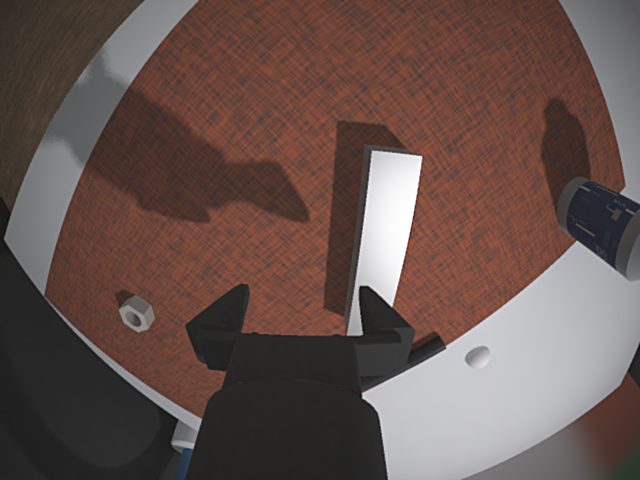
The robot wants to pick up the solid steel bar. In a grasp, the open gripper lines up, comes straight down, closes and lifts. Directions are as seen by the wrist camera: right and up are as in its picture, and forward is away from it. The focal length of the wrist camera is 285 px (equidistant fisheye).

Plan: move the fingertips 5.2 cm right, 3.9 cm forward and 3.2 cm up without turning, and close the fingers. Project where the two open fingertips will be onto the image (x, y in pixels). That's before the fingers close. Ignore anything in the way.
[331, 237] and [418, 238]

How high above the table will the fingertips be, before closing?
0.7 cm

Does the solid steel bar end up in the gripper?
Yes.
